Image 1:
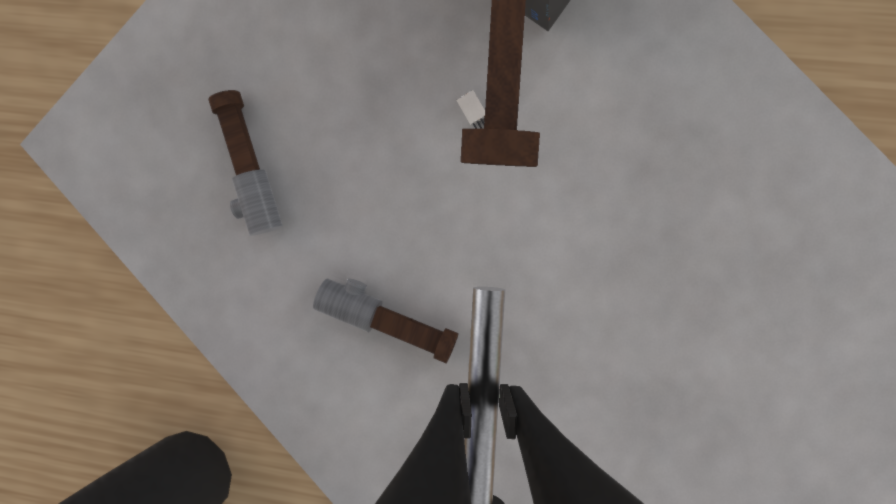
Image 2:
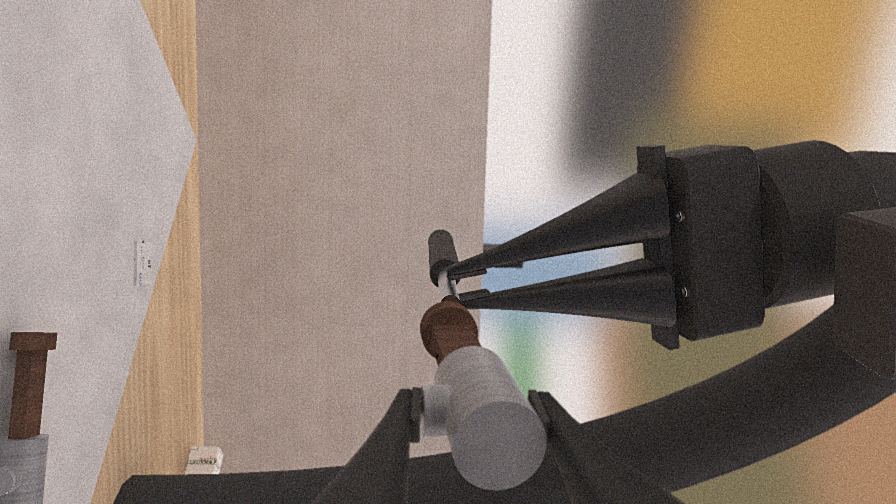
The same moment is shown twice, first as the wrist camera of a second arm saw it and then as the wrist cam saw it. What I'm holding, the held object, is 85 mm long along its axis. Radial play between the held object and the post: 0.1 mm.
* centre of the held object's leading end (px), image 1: (498, 164)
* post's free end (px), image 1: (489, 288)
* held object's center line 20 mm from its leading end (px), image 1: (504, 81)
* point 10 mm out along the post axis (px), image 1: (491, 248)
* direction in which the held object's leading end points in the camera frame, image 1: [-0.05, 0.99, 0.16]
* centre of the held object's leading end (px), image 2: (446, 327)
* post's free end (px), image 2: (450, 304)
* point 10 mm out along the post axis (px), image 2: (451, 311)
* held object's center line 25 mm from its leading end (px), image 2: (457, 351)
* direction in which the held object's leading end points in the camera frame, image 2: [-0.13, -0.18, 0.98]
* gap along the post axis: 30.6 mm
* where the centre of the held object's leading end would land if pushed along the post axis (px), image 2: (444, 303)
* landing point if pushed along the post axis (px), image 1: (491, 287)
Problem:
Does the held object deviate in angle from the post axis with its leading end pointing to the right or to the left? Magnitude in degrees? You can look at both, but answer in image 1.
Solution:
0°
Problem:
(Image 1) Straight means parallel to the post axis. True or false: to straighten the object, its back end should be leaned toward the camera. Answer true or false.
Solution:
false
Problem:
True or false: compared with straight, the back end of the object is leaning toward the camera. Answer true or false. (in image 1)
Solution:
true
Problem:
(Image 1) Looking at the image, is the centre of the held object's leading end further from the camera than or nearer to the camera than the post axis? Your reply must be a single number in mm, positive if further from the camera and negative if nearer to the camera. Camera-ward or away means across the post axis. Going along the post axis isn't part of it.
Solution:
2.5
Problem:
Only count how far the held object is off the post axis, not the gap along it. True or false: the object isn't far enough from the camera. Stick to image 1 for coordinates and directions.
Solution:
False
